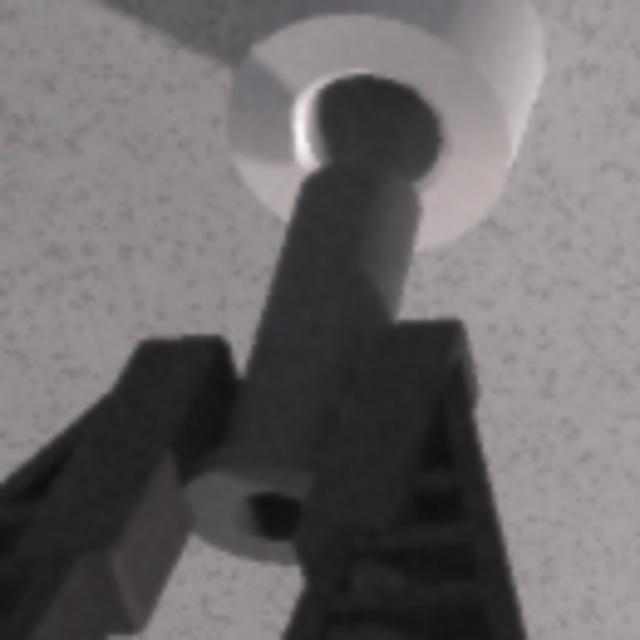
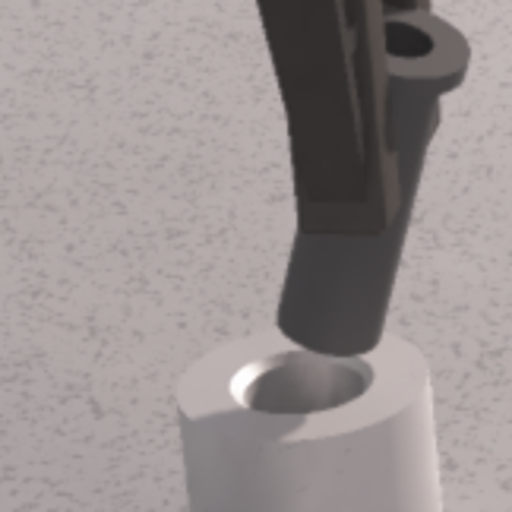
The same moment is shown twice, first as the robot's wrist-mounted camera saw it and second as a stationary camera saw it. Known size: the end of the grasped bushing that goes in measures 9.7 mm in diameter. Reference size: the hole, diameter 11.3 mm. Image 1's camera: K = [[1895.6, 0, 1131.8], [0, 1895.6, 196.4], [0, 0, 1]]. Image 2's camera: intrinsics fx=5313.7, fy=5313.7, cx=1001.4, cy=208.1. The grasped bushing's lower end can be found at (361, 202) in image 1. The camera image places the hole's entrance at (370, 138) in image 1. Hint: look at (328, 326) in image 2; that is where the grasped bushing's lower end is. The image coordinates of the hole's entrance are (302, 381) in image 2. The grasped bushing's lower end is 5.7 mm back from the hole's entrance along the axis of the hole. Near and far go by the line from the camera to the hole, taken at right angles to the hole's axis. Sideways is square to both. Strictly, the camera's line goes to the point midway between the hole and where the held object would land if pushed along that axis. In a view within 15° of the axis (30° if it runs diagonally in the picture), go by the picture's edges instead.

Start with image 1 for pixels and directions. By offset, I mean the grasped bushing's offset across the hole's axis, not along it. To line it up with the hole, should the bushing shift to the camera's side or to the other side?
the camera's side
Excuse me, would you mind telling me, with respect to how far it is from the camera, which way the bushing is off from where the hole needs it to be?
Too far from the camera
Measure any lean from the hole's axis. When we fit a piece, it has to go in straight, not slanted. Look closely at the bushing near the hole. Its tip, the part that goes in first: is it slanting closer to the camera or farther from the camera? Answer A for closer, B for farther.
A
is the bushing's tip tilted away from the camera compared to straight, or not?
no
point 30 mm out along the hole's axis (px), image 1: (272, 337)
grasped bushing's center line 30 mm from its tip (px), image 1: (278, 508)
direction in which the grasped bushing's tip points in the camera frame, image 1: [-0.07, -0.74, 0.67]
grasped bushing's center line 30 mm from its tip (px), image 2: (396, 46)
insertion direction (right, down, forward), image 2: [0.04, 0.90, 0.43]
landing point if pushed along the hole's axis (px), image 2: (334, 382)
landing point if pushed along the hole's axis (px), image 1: (376, 168)
